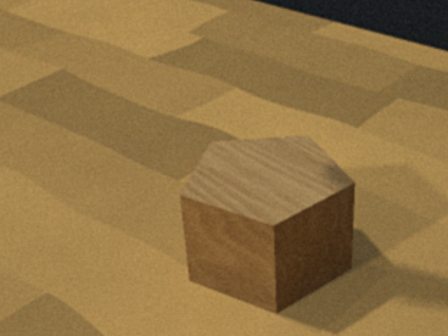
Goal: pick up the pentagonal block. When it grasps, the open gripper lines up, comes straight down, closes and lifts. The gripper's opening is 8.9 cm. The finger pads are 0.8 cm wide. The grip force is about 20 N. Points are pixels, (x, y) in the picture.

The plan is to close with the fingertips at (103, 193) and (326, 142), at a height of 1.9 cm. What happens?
The fingers miss it, and close on air.
